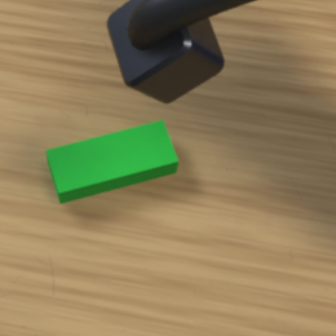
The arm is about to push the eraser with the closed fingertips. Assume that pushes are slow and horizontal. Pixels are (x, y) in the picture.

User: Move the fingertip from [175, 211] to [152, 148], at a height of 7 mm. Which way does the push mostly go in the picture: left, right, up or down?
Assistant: up

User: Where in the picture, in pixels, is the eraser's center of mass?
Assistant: [111, 161]

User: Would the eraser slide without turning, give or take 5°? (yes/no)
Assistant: no
